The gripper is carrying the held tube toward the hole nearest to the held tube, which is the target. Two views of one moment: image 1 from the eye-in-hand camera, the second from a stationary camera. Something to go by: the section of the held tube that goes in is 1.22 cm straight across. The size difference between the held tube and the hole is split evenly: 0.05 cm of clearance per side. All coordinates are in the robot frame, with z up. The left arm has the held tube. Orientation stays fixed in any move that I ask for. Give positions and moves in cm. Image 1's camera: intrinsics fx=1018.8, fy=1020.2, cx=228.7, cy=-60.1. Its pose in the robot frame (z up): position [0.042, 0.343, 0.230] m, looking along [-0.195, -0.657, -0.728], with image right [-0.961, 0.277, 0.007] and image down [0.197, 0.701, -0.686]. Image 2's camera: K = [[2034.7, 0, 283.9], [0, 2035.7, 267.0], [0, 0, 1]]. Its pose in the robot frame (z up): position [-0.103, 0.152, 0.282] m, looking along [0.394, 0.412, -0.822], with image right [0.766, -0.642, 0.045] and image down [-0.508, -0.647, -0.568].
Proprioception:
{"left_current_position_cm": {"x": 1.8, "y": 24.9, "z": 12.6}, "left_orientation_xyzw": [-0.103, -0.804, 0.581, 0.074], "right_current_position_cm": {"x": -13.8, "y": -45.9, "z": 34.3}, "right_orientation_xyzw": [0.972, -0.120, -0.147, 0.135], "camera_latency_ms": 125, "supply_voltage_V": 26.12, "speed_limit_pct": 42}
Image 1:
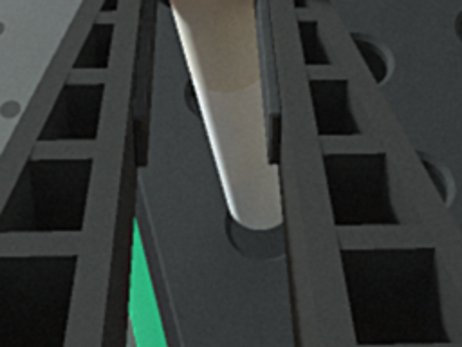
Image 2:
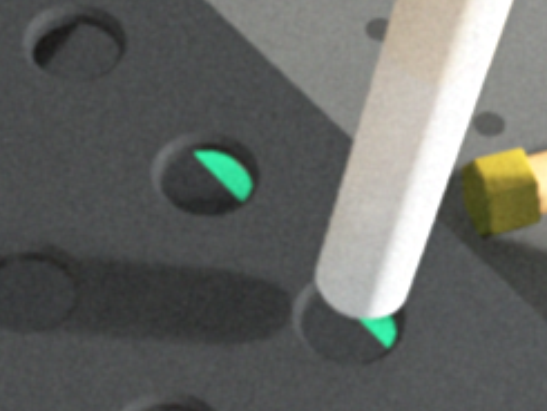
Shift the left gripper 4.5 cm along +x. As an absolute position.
{"x": 6.3, "y": 24.9, "z": 12.6}
